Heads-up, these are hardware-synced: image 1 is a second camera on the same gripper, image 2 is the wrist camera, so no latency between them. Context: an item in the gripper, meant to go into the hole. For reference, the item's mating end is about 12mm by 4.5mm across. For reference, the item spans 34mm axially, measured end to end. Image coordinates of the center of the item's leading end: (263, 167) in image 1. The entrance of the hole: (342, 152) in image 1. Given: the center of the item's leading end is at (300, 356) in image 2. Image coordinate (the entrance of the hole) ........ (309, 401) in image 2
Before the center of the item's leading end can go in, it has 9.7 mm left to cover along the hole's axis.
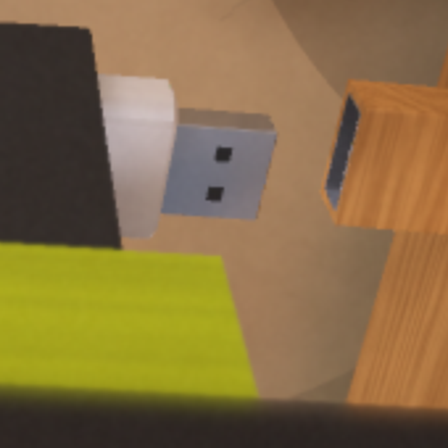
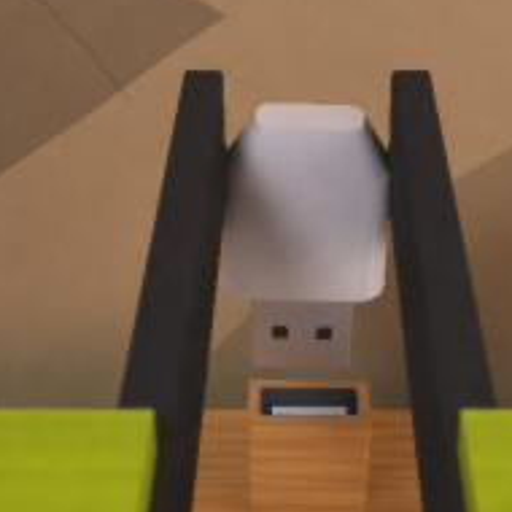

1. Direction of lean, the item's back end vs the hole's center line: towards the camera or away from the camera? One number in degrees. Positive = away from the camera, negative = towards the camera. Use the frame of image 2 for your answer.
-2

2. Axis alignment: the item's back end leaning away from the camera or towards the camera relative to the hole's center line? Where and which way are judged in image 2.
towards

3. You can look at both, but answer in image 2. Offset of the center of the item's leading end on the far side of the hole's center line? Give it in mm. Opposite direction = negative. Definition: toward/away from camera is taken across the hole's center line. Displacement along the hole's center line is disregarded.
-3

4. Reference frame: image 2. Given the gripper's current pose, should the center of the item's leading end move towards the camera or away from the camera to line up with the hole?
away

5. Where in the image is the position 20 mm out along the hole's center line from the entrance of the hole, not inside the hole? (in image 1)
(175, 137)

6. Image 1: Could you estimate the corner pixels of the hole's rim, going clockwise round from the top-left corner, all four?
(348, 93), (360, 113), (335, 209), (325, 187)

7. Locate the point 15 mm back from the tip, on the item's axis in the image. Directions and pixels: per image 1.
(136, 158)

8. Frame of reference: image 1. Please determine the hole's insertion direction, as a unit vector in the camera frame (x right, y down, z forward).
[1.00, 0.09, 0.04]

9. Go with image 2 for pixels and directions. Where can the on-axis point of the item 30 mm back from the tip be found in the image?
(308, 150)

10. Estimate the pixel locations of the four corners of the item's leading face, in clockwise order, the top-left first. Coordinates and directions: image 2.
(252, 343), (348, 346), (349, 370), (251, 367)

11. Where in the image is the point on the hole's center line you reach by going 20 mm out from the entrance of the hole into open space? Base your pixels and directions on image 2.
(313, 274)

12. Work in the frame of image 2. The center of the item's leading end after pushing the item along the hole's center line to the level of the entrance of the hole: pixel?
(298, 417)

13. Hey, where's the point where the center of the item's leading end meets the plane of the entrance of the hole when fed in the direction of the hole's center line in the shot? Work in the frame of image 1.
(345, 175)

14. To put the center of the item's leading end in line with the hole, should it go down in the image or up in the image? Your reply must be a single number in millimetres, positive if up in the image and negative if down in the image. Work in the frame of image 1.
3

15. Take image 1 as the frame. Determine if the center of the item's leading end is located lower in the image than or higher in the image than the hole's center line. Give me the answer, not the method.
lower
